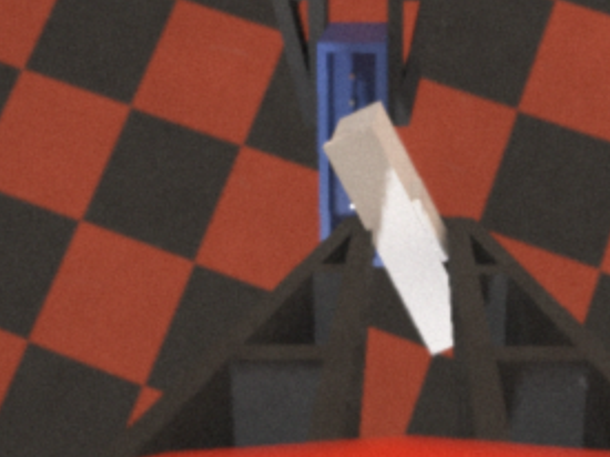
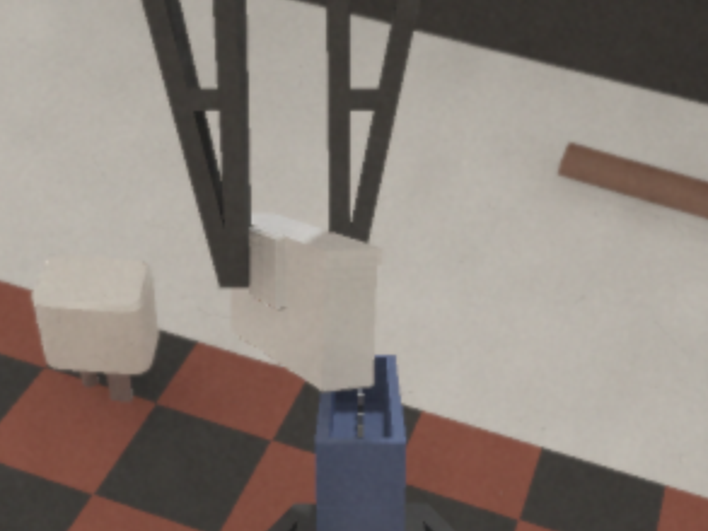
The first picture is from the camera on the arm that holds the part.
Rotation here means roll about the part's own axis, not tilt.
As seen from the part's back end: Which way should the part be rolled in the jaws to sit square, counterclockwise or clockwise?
clockwise

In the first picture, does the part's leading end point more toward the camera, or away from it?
away
